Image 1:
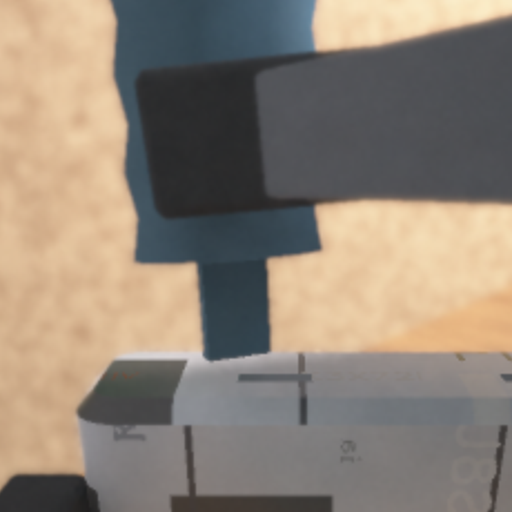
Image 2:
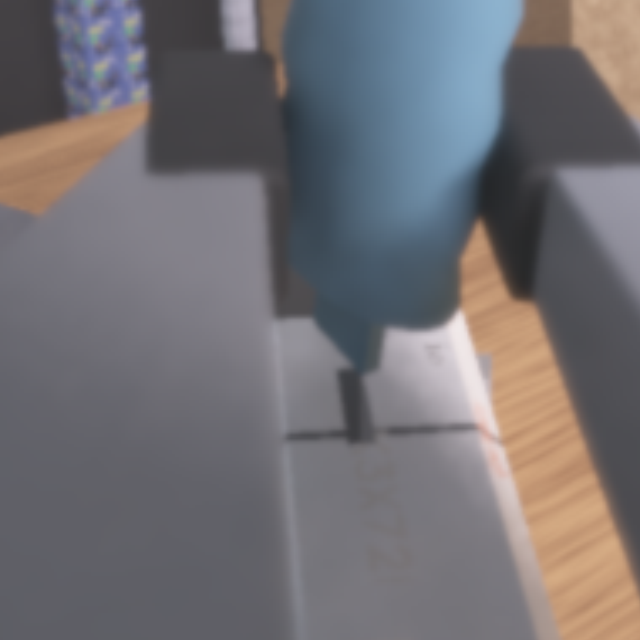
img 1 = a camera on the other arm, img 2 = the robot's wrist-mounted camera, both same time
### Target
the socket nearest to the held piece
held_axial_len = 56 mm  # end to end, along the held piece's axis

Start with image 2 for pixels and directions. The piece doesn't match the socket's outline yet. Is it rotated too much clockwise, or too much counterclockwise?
It's rotated too much counterclockwise.
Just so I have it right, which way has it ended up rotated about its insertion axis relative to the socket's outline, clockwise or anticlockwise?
Anticlockwise
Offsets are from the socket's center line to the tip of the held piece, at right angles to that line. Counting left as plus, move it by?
-1 mm
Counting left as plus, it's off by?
1 mm
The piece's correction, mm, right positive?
1 mm
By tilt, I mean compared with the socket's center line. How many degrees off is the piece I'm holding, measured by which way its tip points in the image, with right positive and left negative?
-5°
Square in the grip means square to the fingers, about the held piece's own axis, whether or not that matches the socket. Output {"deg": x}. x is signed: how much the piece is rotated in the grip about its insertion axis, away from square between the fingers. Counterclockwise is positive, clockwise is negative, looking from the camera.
{"deg": 30}
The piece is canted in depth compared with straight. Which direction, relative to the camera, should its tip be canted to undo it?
Away from the camera
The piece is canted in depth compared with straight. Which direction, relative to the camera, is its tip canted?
Toward the camera
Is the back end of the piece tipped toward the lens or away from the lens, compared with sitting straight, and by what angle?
Away from the lens, 3°
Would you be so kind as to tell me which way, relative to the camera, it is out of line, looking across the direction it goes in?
Away from the camera
